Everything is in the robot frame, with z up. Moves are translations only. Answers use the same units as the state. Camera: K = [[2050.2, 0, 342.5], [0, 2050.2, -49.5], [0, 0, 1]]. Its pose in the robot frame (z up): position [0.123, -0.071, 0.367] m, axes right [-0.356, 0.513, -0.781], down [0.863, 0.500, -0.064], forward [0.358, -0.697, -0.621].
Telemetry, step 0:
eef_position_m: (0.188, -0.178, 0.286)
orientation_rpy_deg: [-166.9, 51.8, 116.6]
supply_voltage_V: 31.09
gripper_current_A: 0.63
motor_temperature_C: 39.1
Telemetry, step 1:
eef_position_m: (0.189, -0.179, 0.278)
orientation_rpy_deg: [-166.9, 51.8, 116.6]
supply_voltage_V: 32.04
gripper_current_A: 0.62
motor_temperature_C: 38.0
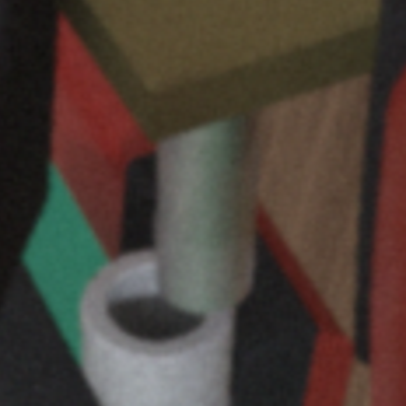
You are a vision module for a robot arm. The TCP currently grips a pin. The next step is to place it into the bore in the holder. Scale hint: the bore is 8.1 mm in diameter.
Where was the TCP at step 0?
(0.188, -0.178, 0.286)
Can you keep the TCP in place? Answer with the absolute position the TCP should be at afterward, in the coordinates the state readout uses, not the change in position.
(0.189, -0.179, 0.278)
